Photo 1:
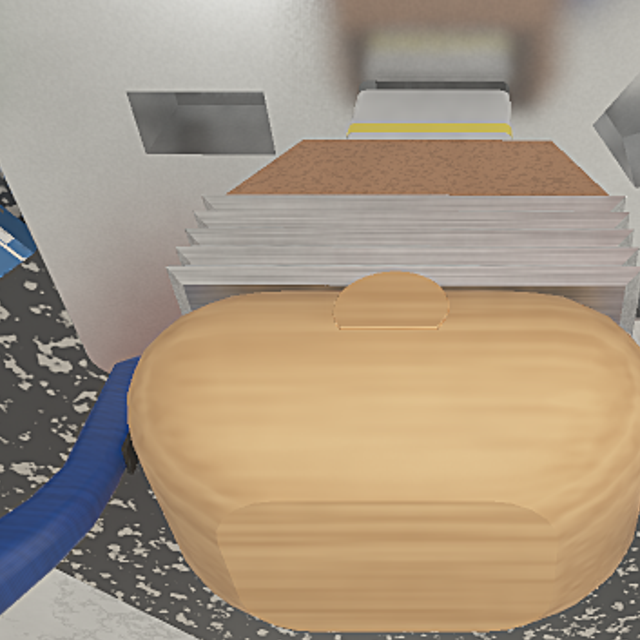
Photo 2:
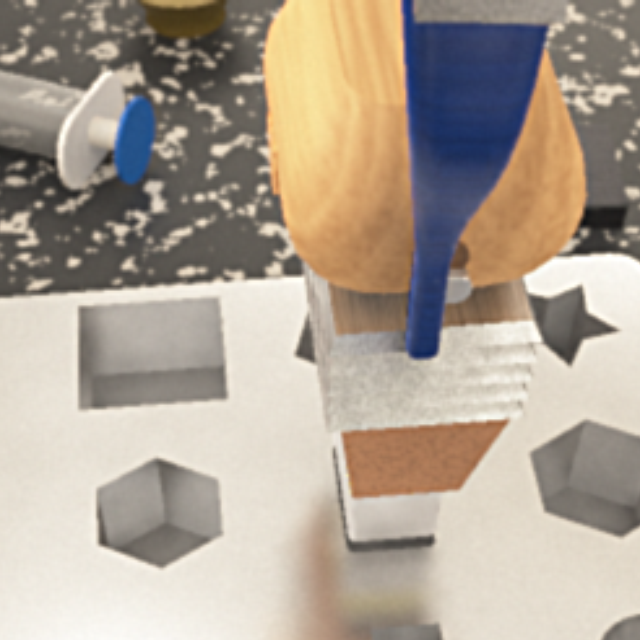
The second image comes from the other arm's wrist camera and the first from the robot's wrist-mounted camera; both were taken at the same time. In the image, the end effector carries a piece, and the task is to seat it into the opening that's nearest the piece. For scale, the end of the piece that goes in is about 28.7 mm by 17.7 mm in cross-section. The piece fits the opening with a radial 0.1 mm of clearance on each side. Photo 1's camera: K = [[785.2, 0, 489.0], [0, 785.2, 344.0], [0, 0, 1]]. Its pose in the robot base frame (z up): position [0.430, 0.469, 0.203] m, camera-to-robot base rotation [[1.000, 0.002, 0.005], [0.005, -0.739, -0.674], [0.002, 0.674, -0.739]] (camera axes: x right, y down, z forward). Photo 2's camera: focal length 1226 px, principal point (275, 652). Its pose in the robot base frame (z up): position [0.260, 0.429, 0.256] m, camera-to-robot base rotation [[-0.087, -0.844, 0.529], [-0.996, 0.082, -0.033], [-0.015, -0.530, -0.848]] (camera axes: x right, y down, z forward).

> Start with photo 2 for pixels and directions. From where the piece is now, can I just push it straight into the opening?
Yes. It's lined up and straight, so push it straight in.

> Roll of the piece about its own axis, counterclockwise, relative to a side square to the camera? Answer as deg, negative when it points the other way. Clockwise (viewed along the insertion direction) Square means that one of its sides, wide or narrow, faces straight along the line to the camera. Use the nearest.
+12

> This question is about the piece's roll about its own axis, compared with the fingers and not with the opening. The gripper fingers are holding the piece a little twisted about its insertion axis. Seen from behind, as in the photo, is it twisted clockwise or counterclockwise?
Counterclockwise

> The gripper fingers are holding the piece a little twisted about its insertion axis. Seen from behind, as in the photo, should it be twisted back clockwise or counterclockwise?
Clockwise
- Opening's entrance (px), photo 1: (436, 124)
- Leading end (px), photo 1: (435, 130)
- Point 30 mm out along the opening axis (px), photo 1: (427, 206)
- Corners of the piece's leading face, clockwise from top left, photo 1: (362, 89), (505, 89), (504, 168), (370, 168)
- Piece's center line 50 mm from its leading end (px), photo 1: (420, 288)
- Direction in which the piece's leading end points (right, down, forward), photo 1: [0.00, -0.67, 0.74]
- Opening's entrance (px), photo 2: (382, 493)
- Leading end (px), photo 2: (383, 486)
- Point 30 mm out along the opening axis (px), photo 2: (391, 391)
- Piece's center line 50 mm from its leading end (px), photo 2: (400, 298)
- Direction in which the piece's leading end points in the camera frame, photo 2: [0.02, 0.53, 0.85]
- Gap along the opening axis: 2.3 mm
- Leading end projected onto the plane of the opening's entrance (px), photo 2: (382, 493)
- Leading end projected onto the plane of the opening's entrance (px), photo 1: (436, 124)
